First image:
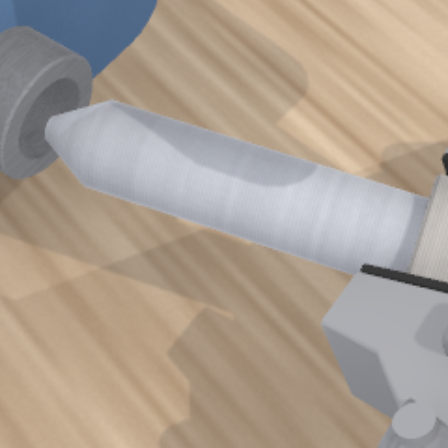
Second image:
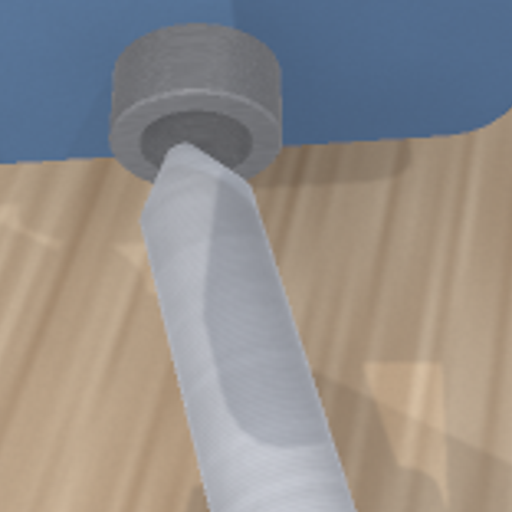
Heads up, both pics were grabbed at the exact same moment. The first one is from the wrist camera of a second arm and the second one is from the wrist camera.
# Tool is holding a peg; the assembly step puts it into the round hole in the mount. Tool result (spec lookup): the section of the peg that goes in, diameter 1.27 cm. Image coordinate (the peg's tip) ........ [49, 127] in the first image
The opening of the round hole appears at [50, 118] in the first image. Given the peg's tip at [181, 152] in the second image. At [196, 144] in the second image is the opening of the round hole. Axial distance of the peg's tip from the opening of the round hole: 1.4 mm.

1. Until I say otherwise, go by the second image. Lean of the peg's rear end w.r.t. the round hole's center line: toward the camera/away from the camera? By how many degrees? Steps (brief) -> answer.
If it were straight, the peg would be seen about 56° from end-on
It's seen about 55° from end-on
Its rear end leans 56 - 55 = 1° toward the camera, so its tip points away from the camera
=> Toward, 1 degree

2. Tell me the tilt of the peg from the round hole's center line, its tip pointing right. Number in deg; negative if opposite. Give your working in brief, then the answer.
Tip at [181, 152]
30 mm back along its center line: [251, 402]
If it were straight, that would be at [174, 417]
The difference has a component of 77.3 px right
At about 10.37 px/mm, that's 77.3 / 10.37 = 7.5 mm
Its rear end leans asin(7.5 / 30) = 14° that way, so its tip points left
=> -14
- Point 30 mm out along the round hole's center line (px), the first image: [223, 222]
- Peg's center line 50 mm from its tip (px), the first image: [394, 237]
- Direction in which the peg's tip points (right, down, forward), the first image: [-0.94, -0.29, 0.19]
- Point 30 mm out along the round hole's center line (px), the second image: [192, 404]
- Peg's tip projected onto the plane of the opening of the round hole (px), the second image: [181, 141]
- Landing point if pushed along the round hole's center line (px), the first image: [42, 123]

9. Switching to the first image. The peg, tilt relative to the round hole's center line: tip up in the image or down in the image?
Down
